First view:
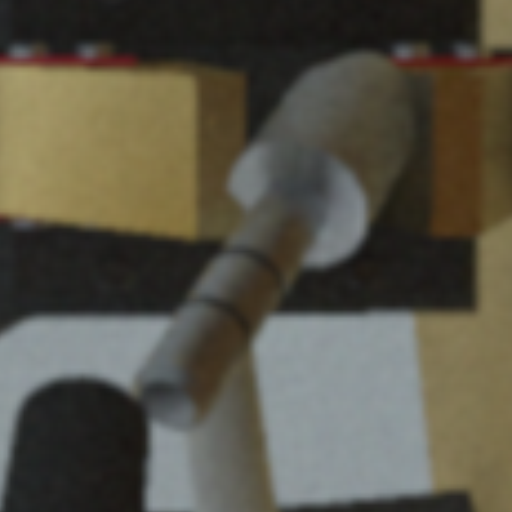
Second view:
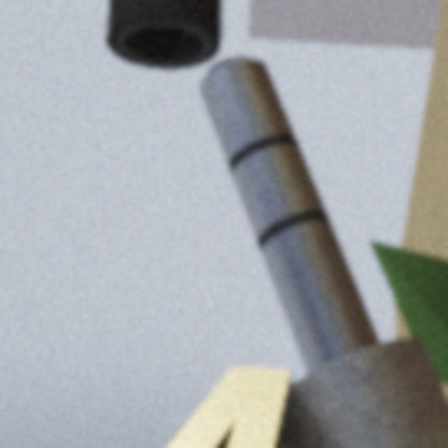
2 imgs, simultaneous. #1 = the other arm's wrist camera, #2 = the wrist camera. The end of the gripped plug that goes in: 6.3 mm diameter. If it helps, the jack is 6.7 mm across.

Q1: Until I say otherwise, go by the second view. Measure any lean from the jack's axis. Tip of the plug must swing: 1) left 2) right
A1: 2

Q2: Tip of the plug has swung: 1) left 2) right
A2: 1

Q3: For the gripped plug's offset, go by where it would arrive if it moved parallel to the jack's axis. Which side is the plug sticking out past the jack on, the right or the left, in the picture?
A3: right

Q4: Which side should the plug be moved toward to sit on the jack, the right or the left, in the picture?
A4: left
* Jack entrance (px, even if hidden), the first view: [83, 429]
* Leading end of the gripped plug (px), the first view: [166, 404]
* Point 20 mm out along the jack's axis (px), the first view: [102, 275]
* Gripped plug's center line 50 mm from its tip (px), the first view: [364, 101]
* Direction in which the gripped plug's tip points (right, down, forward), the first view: [-0.37, 0.52, -0.77]
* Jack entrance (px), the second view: [164, 43]
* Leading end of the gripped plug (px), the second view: [230, 70]
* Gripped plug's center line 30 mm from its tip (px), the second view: [351, 375]
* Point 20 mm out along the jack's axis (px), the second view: [151, 253]
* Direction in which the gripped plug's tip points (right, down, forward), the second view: [-0.41, -0.81, 0.42]
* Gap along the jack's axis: 2.9 mm
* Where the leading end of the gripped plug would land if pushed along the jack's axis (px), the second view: [230, 41]
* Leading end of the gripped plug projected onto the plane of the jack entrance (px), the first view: [164, 430]
